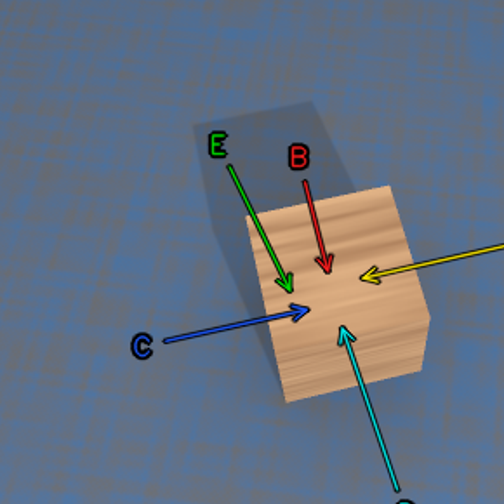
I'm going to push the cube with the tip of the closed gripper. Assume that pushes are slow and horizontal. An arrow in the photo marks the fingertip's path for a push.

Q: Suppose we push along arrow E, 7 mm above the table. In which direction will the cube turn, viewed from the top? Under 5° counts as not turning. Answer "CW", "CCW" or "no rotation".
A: CCW
